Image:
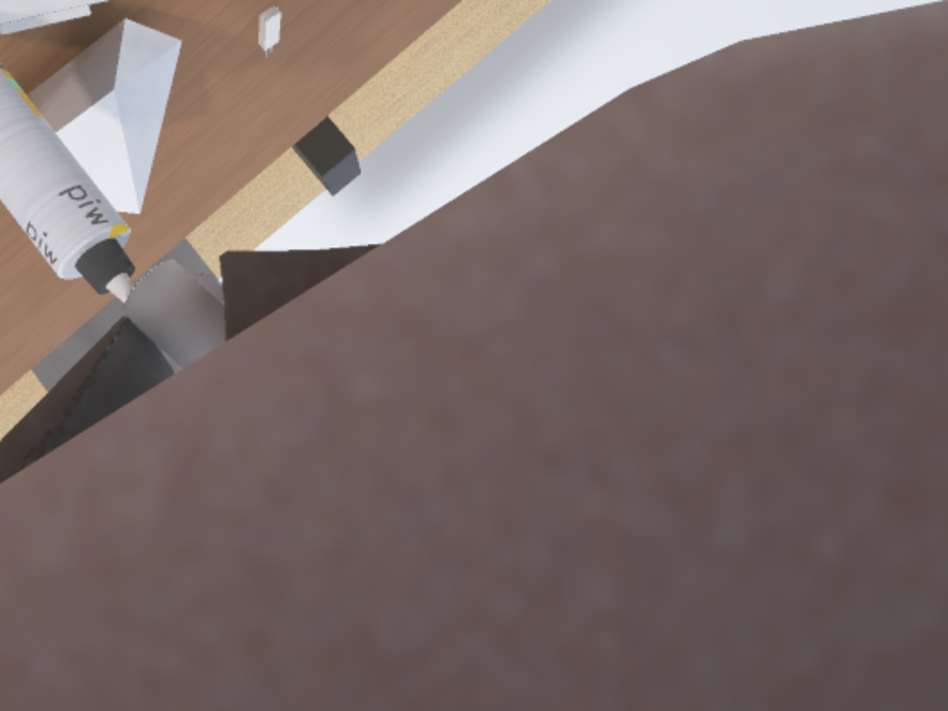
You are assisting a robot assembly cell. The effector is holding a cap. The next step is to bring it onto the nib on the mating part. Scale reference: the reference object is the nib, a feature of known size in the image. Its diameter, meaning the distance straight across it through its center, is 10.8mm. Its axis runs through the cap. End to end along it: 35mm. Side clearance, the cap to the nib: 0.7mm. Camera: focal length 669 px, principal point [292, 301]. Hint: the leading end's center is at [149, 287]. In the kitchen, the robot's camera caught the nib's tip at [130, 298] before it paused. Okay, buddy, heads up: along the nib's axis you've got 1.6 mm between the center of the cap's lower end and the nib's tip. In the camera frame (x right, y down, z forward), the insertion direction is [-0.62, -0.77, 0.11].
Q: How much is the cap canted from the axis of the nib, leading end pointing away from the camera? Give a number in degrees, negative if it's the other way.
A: 3

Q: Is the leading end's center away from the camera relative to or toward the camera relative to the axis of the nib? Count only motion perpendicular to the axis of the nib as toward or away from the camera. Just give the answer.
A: Toward

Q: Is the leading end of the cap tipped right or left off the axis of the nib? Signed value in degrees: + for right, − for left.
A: -10

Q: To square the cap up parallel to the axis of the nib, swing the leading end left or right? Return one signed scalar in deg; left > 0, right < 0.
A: -10

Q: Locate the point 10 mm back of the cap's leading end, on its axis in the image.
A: [183, 317]

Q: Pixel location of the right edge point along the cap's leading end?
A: [174, 261]

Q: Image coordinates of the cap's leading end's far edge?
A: [155, 296]

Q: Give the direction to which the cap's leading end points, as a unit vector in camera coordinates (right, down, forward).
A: [-0.75, -0.64, 0.14]

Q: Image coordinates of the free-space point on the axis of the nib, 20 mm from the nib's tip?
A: [186, 370]

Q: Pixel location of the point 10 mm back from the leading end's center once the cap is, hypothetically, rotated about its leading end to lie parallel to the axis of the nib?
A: [177, 324]

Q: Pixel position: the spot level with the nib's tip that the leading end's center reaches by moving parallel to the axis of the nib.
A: [144, 281]
